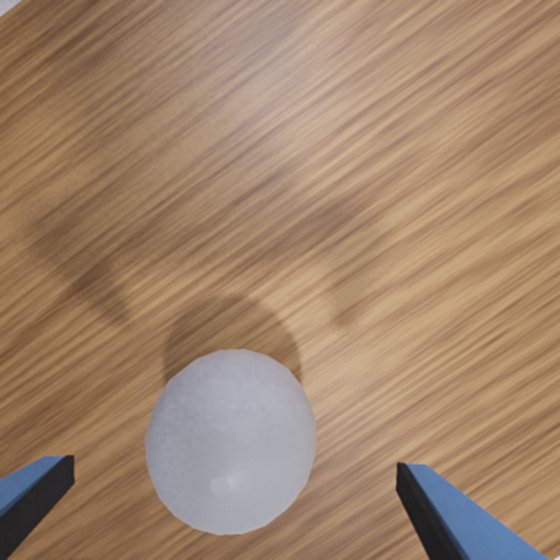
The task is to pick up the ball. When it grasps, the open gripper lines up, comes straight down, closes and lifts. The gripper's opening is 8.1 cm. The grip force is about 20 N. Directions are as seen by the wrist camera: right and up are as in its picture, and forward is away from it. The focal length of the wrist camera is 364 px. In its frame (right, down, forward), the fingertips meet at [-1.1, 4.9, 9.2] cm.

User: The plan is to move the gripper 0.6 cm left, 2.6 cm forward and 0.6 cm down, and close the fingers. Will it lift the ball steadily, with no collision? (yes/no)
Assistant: yes
